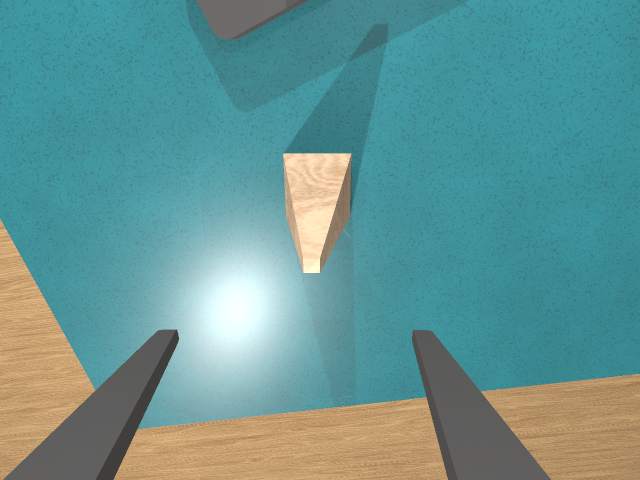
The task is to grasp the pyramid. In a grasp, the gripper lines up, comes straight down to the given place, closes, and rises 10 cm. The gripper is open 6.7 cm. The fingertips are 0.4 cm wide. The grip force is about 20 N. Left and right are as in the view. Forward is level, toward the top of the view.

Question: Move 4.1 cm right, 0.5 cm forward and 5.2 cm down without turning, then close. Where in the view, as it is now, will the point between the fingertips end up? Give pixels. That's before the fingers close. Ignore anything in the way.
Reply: (409, 240)

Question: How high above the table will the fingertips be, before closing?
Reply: 6.5 cm

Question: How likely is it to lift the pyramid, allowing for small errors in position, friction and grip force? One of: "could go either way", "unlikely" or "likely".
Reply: unlikely
